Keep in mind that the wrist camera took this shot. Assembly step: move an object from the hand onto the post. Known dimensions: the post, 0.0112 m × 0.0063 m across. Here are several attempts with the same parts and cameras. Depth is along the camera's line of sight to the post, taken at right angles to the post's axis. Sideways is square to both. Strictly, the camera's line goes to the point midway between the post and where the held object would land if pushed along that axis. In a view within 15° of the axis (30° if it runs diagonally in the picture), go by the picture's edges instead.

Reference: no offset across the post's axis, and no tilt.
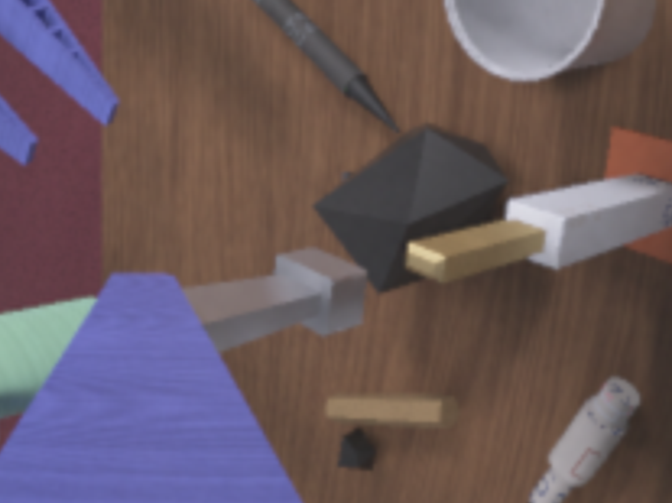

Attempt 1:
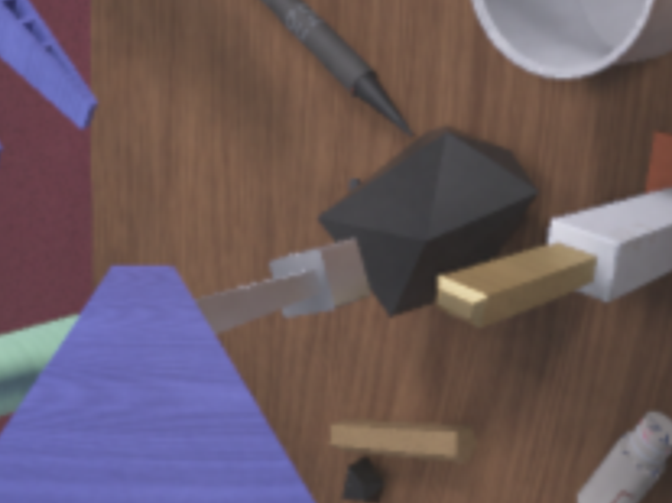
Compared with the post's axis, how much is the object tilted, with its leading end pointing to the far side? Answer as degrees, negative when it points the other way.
-1.7
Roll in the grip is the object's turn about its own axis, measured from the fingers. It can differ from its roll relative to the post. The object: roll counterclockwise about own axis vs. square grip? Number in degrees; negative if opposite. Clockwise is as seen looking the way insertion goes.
27.1
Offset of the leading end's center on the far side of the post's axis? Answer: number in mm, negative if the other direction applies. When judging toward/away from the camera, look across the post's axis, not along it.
24.7
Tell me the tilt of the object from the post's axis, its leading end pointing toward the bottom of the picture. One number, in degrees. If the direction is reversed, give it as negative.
-3.4

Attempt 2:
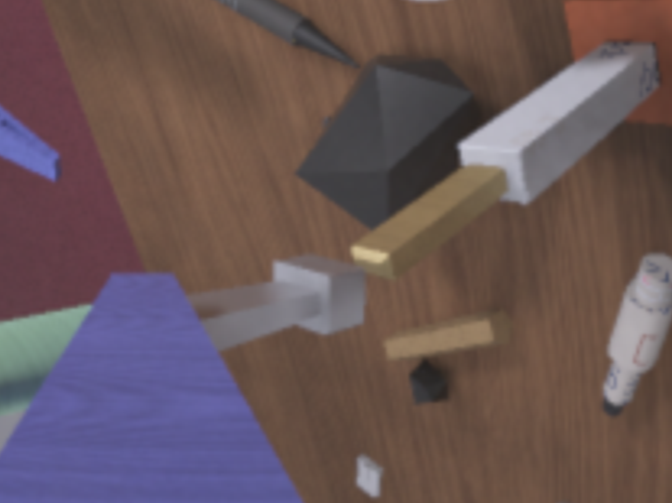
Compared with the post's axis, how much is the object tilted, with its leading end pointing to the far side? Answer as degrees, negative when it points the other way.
10.9
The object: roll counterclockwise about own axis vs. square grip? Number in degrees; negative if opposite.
7.9
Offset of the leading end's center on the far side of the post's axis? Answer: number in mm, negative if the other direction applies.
0.1
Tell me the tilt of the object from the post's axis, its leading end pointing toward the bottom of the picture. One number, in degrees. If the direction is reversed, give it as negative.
15.5

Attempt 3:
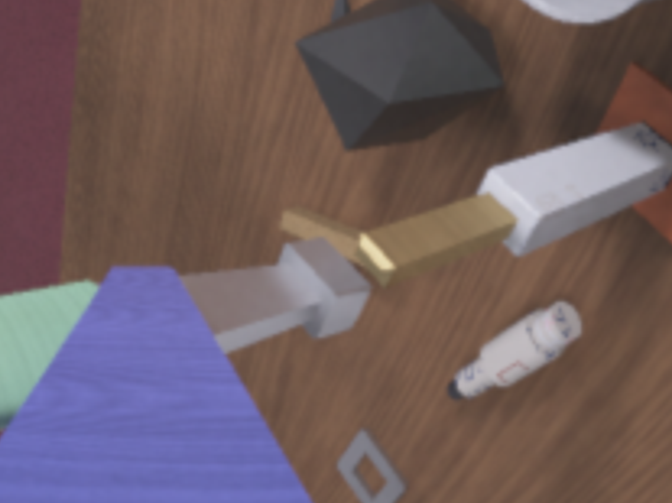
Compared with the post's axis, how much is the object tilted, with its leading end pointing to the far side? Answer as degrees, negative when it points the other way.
4.7
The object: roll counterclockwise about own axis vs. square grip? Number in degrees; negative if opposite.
-21.4
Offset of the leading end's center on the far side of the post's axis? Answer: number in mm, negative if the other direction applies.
-0.8
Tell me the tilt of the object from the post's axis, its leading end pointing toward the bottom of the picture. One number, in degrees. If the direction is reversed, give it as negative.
4.3

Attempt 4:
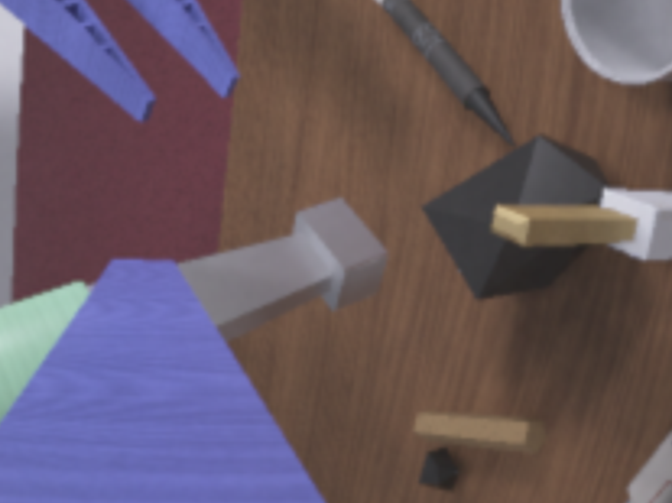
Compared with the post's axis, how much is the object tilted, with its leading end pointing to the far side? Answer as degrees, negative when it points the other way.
-4.3
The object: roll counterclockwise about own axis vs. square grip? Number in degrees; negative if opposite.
-25.1
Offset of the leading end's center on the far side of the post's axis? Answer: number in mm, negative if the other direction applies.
-3.0
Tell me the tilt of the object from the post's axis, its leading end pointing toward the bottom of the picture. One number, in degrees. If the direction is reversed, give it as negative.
-16.3

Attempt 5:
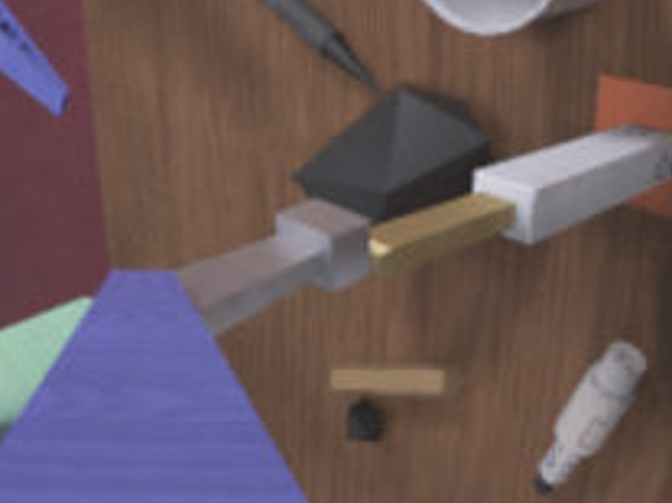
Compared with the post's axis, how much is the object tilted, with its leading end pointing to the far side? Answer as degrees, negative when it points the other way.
-4.0
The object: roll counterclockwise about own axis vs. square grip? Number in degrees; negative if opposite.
-0.2
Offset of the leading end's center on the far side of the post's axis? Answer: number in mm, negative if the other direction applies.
-3.5
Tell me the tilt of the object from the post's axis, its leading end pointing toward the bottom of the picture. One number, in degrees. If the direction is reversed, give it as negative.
-5.2

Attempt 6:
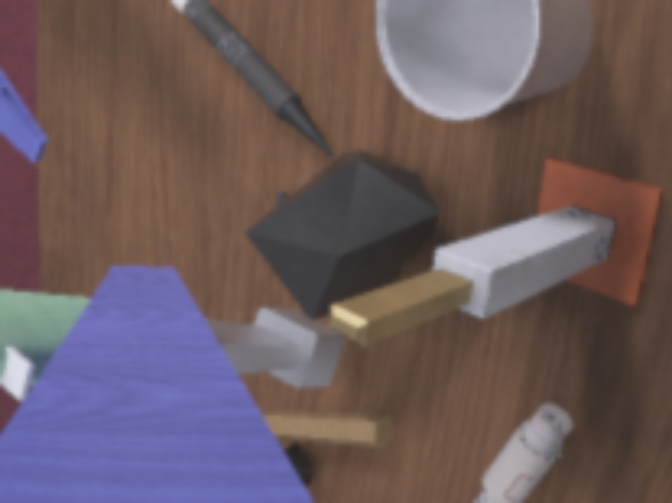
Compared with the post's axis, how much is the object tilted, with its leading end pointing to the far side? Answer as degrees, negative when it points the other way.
11.6
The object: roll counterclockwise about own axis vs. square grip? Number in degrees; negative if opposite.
-0.5
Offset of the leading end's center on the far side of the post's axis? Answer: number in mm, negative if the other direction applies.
-2.1
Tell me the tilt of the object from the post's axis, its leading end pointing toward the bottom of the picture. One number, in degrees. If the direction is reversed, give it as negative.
13.0

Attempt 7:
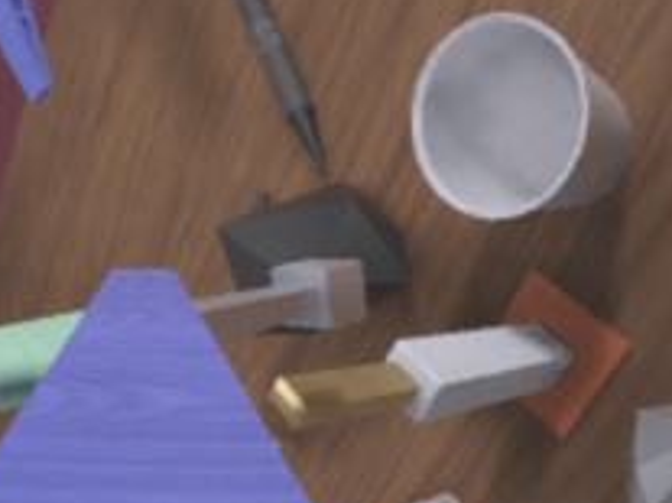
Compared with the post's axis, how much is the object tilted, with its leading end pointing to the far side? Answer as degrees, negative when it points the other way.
-7.8
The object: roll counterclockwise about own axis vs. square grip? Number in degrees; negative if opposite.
17.9
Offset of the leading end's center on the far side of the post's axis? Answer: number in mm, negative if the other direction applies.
-21.6
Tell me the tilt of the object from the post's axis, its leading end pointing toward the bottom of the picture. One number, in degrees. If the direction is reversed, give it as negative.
-8.5
